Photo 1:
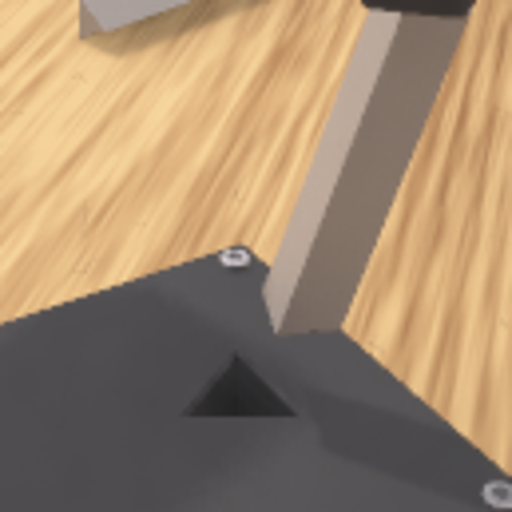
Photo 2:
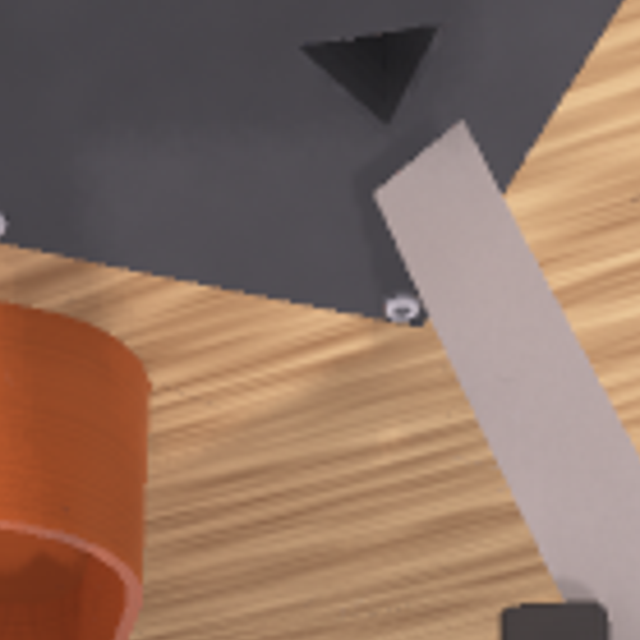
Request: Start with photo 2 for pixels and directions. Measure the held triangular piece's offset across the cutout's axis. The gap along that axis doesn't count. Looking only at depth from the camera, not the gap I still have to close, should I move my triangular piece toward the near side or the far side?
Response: Toward the near side.

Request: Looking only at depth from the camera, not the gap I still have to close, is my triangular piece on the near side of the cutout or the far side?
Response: It's on the far side.

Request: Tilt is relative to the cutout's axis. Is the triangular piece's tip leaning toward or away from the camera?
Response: It's leaning toward the camera.

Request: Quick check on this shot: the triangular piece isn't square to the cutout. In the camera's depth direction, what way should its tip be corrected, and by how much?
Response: Away from the camera, 9°

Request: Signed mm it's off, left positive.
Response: -5.8 mm

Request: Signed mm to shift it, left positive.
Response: 5.8 mm

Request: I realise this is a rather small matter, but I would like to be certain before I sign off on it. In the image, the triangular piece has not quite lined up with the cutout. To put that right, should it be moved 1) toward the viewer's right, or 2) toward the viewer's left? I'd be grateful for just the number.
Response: 2

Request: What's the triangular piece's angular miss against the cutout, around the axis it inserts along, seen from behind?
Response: 33 degrees counterclockwise

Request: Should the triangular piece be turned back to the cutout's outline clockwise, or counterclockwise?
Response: clockwise

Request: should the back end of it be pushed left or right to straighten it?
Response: left
